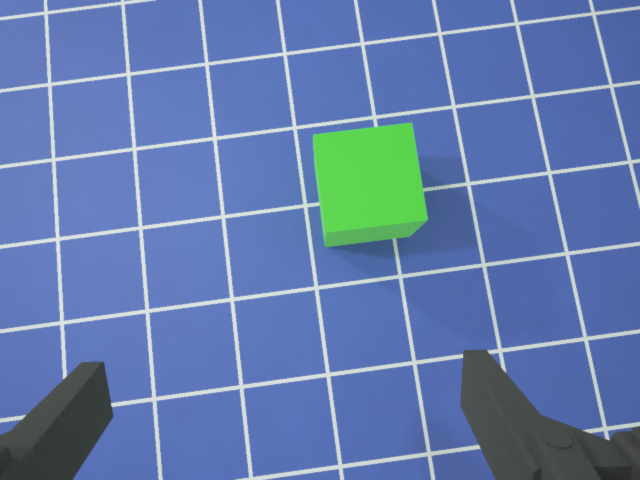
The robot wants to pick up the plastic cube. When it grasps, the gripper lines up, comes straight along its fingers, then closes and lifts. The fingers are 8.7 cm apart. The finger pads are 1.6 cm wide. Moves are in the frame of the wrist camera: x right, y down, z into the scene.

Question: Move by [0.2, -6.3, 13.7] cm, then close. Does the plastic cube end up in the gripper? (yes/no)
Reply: no

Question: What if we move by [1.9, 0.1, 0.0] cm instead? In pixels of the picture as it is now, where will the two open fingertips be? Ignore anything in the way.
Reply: [186, 394] and [539, 383]

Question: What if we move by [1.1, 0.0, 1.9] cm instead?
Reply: [177, 369] and [481, 359]
